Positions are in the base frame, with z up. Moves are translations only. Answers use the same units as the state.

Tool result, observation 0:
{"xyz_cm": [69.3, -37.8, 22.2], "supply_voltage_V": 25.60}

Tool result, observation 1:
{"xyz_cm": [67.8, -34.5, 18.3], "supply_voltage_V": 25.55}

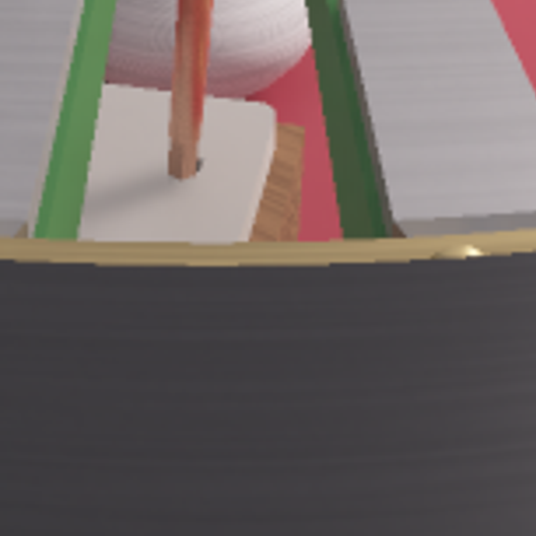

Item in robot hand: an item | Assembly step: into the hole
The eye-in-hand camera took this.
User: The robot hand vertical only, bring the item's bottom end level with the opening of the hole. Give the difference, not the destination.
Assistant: [0.0, 0.0, -0.1]
